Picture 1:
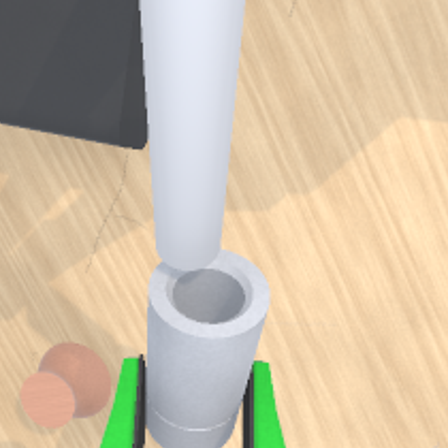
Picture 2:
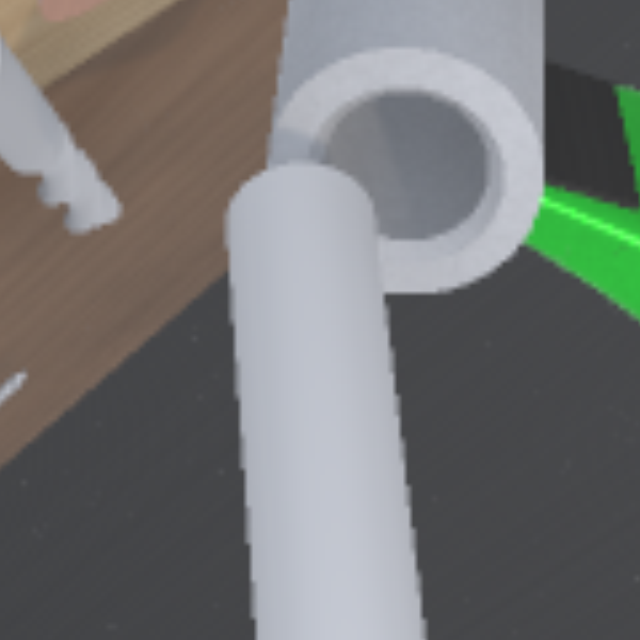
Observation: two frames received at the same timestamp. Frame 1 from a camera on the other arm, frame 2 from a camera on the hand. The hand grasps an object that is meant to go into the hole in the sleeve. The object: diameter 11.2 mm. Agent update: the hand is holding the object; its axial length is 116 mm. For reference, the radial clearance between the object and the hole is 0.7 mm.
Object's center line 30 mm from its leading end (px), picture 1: (190, 100)
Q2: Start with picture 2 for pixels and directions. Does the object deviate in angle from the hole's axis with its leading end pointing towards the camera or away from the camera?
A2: Towards
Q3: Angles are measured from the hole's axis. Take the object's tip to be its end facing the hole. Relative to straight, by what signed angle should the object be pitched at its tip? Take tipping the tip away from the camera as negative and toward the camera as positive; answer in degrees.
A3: -6.4°
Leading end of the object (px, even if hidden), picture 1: (187, 247)
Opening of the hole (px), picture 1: (209, 289)
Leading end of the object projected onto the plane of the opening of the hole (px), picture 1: (186, 260)
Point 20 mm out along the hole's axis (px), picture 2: (392, 360)
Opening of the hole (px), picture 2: (405, 179)
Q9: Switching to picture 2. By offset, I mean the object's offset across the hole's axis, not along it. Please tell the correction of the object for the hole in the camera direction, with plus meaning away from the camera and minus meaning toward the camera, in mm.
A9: -2 mm
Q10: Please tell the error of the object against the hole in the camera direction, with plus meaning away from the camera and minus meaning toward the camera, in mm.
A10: +2 mm
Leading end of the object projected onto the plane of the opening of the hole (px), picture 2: (302, 187)
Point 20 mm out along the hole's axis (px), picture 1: (224, 193)
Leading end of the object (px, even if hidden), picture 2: (299, 212)
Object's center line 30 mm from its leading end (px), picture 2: (331, 538)
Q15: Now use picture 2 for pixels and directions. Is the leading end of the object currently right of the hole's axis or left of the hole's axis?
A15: Left
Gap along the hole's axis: 3 mm
